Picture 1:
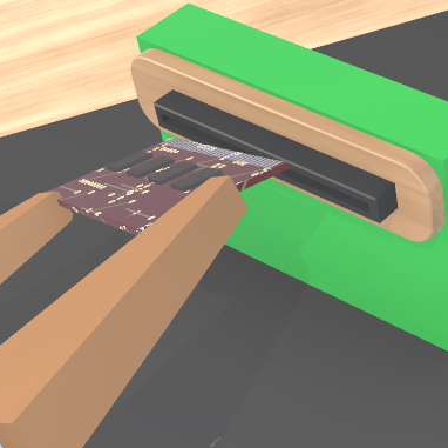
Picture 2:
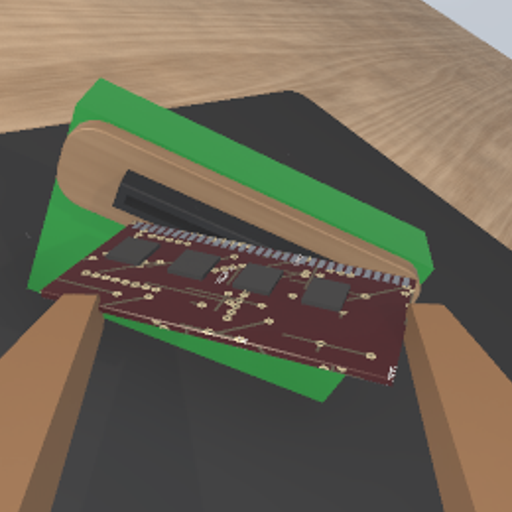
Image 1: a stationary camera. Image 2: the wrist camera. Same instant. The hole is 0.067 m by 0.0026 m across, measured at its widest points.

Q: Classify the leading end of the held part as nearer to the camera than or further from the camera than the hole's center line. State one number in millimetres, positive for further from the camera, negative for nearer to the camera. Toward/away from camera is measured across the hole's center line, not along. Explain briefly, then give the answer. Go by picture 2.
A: Picture 2: leading end at (266, 251), hole at (255, 255)
Picture 1: leading end at (226, 151), hole at (261, 161)
Let g be the gap along the axis, d the offset away from picture 2's camera, and s the offset to the right in picture 2
s ≈ 2.5 mm
In picture 2 it looks -1.5 mm out along the axis: 0.57 g + 0.82 d - 0.01 s = -1.5
In picture 1 it looks 4.9 mm out along the axis: 0.85 g + 0.23 d - 0.48 s = 4.9
Solving: g = 9.4 mm, d = -8.4 mm
Answer: -8.4

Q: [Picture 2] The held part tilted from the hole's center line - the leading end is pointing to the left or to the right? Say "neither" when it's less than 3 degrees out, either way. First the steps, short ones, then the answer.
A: Leading end at (266, 251)
30 mm back along its center line: (214, 319)
If it were straight, that would be at (254, 343)
The difference has a component of 42.3 px to the left
At about 5.5 px/mm, that's 42.3 / 5.5 = 7.7 mm
Its back end leans asin(7.7 / 30) = 15° that way, so its leading end points to the right
Answer: Right

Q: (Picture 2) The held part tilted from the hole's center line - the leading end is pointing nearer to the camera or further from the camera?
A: Further

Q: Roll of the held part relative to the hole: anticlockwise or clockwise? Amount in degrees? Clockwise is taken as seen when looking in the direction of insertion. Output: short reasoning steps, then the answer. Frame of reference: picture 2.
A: Across its leading end, its midline runs from (139, 224) to (410, 281)
Matched to the hole, that would run from (147, 175) to (388, 327)
So it's rolled about 23° anticlockwise
Answer: Anticlockwise, 23 degrees
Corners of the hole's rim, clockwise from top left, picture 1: (161, 114), (367, 203), (369, 212), (163, 122)
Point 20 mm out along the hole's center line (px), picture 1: (202, 206)
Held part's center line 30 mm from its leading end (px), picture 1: (108, 204)
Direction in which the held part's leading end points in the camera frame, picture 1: [0.79, -0.44, 0.42]
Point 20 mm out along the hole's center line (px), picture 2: (246, 307)
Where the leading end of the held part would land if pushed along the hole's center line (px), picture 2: (270, 228)
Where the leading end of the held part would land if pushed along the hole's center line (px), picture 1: (254, 130)

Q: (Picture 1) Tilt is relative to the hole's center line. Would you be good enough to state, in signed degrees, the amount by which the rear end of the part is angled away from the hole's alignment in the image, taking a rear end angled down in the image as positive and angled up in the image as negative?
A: -12°

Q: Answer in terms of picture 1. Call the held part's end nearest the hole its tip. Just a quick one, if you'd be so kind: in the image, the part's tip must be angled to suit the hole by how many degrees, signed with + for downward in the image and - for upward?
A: -12°

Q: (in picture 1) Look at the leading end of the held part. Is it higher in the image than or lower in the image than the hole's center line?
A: Higher

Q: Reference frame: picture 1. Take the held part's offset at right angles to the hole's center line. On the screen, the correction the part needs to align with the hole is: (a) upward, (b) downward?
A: (b) downward
